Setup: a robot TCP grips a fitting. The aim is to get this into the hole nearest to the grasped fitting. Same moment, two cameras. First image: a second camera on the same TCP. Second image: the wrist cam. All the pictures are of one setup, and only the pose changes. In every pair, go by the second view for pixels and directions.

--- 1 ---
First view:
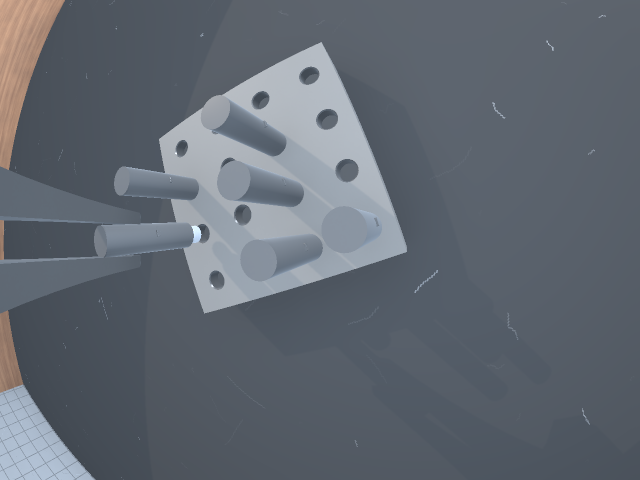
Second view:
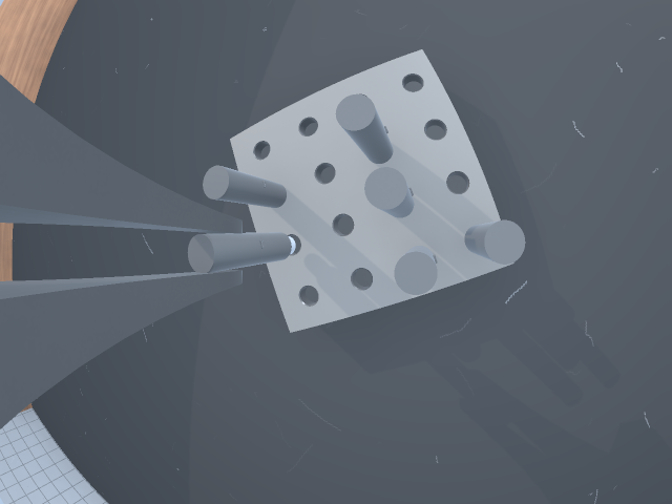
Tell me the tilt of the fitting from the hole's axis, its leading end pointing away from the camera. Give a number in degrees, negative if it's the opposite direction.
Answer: -5
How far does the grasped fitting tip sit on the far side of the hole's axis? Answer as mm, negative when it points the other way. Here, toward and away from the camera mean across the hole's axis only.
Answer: -1.5
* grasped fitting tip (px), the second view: [287, 245]
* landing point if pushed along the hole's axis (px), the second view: [294, 245]

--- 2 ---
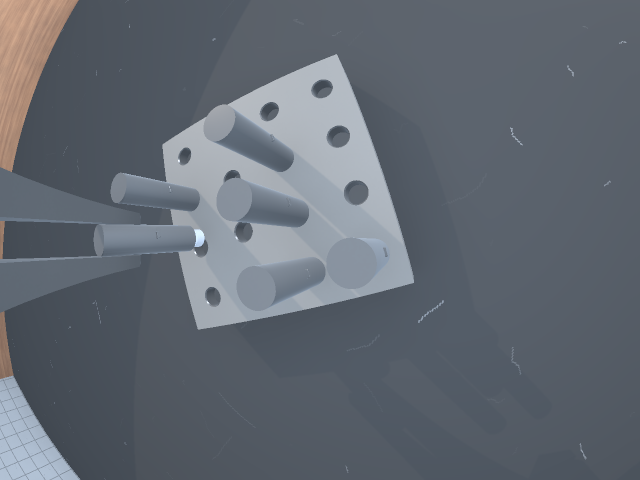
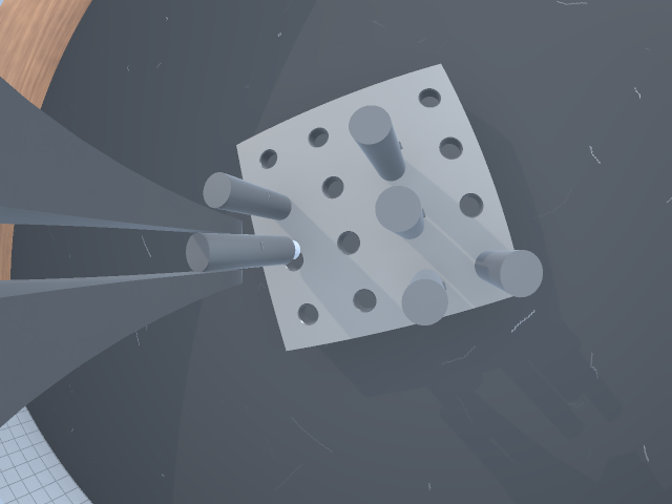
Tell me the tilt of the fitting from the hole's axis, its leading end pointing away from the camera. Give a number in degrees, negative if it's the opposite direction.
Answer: -9
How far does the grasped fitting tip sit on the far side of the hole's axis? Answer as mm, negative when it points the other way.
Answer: -0.8
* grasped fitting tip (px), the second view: [292, 249]
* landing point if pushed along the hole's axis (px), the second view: [294, 249]

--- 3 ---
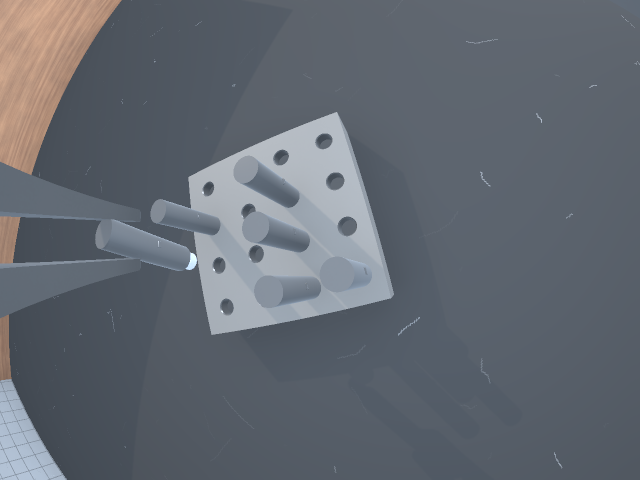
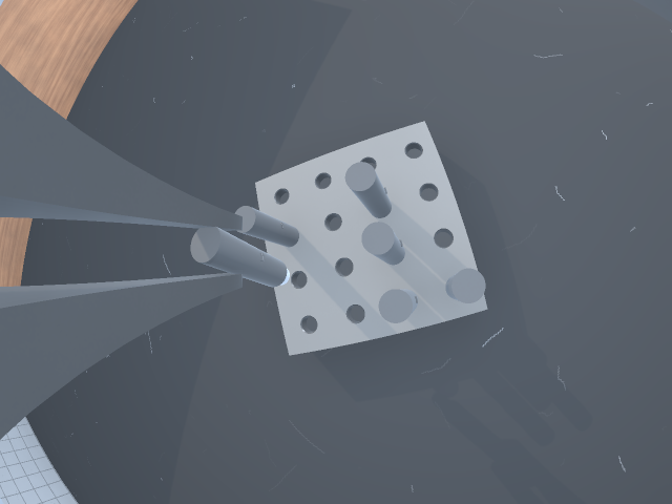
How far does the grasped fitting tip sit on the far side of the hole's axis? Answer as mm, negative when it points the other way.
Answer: -5.5
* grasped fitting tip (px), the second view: [281, 276]
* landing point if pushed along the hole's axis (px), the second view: [308, 278]

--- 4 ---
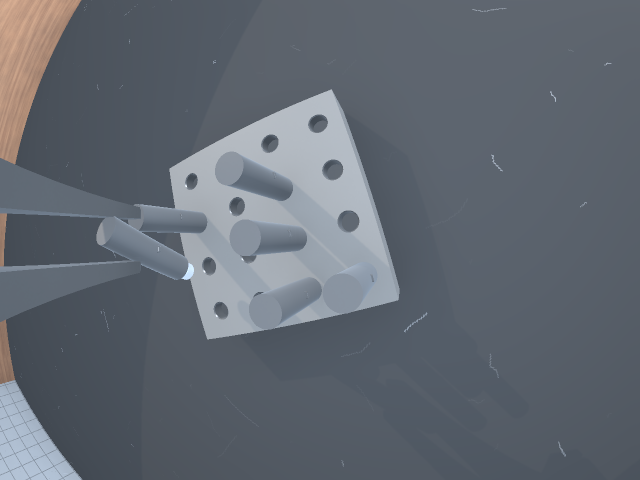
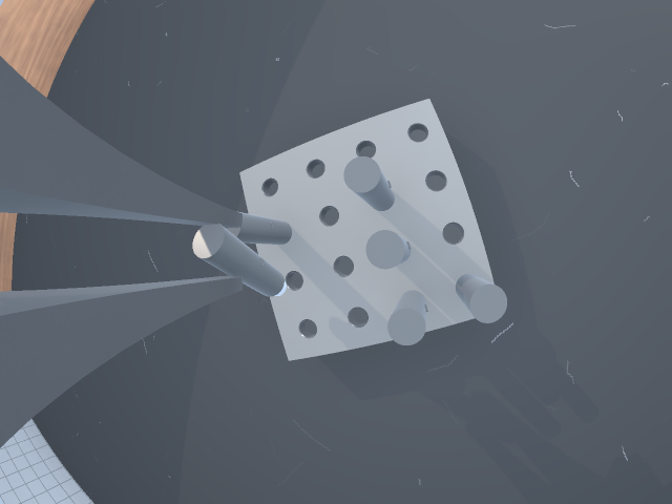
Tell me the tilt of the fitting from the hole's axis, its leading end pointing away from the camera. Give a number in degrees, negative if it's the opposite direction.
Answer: 6
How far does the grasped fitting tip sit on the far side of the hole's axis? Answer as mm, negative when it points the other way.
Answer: 0.0
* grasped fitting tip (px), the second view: [278, 287]
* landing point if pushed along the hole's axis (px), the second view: [294, 283]
